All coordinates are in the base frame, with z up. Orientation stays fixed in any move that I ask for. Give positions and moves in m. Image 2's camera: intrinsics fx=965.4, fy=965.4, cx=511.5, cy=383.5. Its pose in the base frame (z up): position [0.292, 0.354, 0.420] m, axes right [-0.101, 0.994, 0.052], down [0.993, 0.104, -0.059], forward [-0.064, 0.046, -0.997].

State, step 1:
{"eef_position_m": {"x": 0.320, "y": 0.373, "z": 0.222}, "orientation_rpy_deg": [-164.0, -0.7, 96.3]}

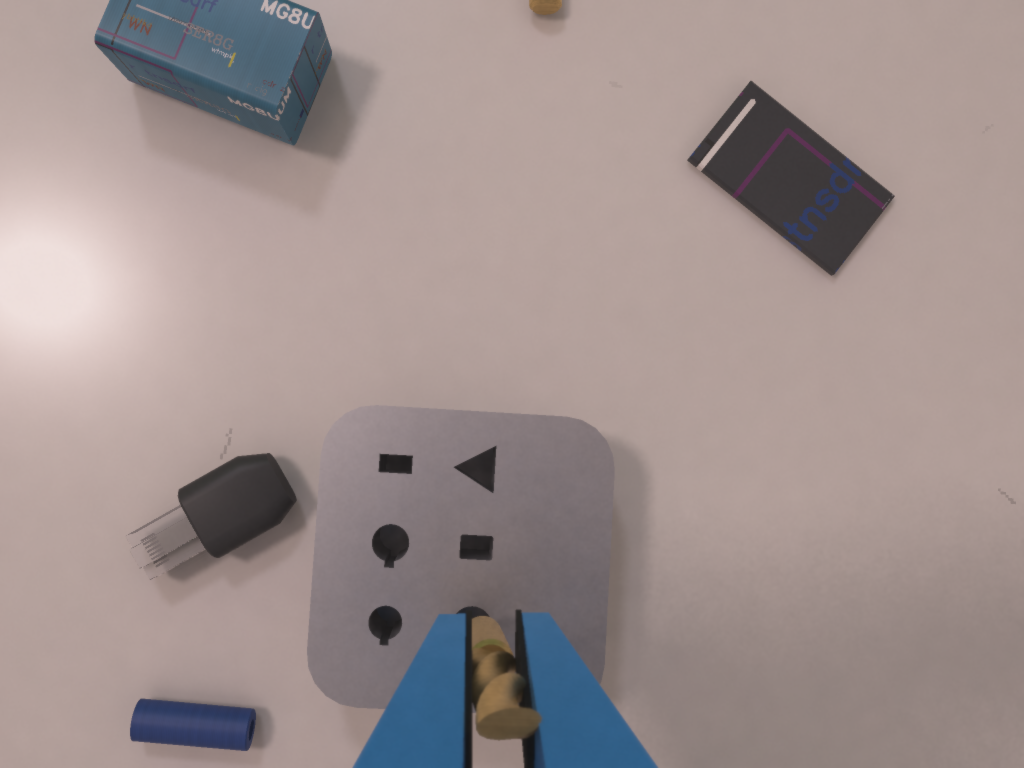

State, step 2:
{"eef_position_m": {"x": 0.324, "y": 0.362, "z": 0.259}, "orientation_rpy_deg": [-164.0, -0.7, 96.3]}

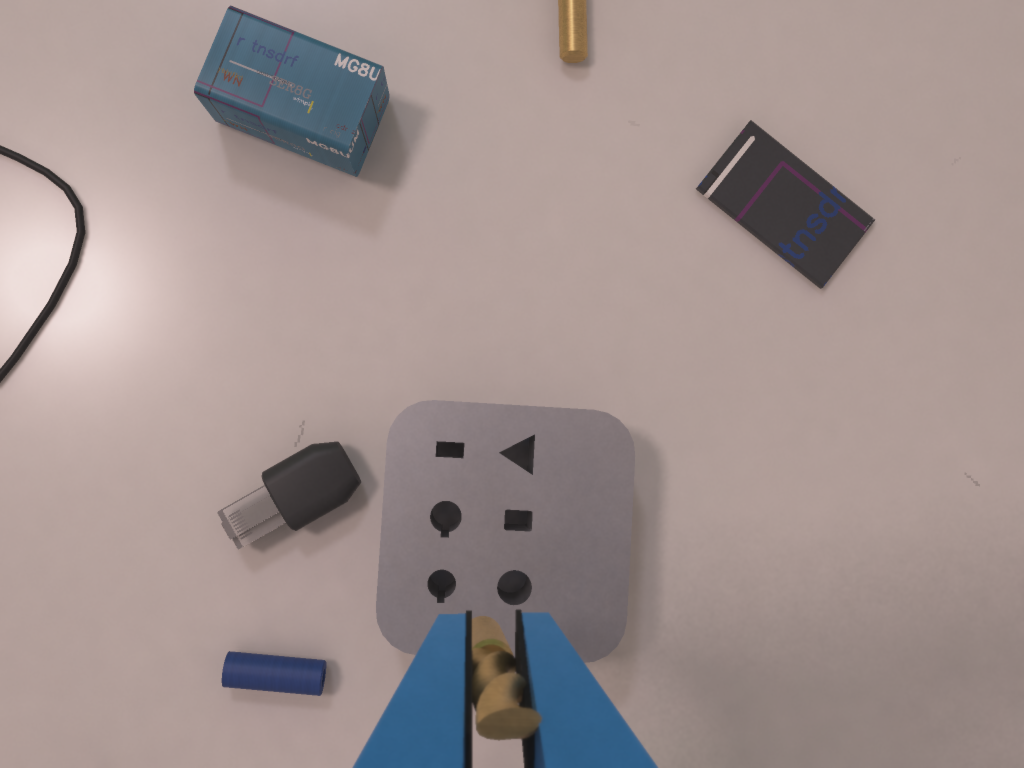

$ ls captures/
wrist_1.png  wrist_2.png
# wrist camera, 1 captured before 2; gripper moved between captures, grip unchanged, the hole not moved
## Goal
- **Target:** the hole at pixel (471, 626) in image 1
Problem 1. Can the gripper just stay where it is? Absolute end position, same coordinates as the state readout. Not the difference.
{"x": 0.324, "y": 0.362, "z": 0.259}
